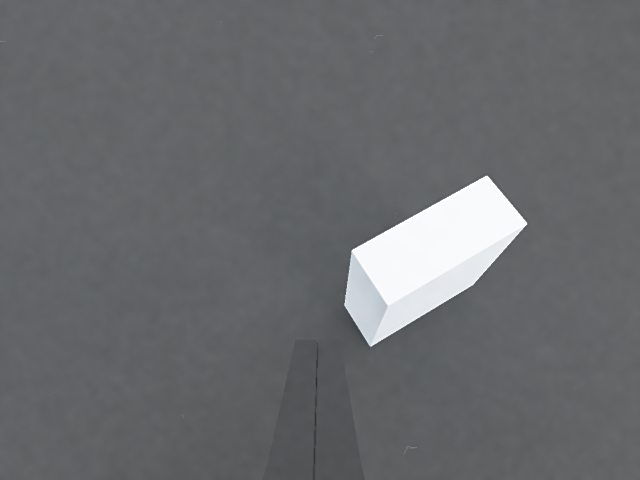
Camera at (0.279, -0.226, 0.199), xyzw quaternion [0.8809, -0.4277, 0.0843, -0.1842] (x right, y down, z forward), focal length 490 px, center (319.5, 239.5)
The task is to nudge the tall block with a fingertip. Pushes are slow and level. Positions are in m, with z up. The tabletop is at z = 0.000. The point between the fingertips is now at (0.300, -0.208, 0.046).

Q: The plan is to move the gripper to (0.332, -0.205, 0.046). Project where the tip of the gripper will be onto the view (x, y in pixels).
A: (372, 268)

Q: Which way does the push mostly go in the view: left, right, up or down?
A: up

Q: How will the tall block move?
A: It slides, and turns clockwise by about 10° (seen from above).
